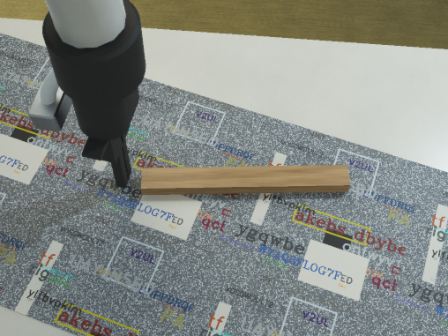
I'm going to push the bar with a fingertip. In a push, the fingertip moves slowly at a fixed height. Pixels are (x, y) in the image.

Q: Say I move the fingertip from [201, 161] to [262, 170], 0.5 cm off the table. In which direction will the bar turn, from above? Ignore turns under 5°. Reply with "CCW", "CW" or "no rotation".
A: no rotation
